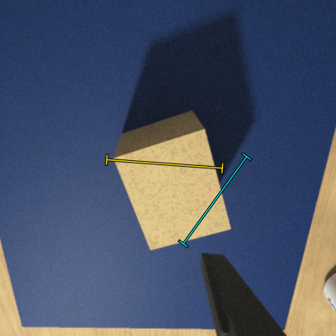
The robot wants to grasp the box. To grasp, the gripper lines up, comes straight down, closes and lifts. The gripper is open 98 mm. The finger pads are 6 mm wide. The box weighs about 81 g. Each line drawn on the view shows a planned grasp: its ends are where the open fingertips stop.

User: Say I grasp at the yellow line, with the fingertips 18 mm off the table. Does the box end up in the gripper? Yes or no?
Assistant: Yes
